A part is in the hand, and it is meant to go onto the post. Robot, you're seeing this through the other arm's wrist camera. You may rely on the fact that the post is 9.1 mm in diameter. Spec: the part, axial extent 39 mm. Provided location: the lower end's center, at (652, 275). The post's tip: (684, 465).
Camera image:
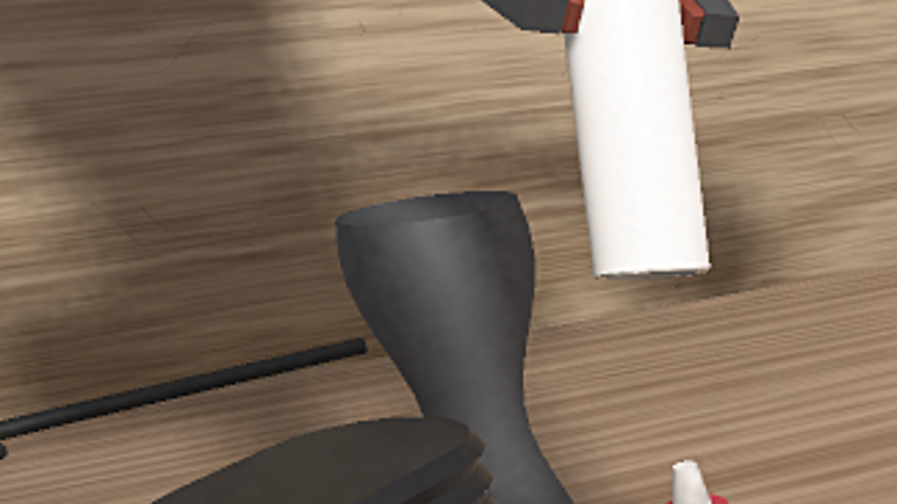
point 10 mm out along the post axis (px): (669, 382)
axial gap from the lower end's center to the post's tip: 22.0 mm
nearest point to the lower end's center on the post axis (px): (650, 278)
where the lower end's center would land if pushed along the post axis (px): (686, 460)
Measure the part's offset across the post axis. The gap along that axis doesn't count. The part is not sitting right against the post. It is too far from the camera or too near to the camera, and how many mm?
Too far from the camera, by 1.6 mm.
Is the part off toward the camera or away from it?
away
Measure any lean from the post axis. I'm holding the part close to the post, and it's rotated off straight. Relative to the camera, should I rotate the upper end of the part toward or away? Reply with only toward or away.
toward
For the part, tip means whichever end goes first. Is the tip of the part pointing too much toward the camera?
Yes
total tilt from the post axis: 15°
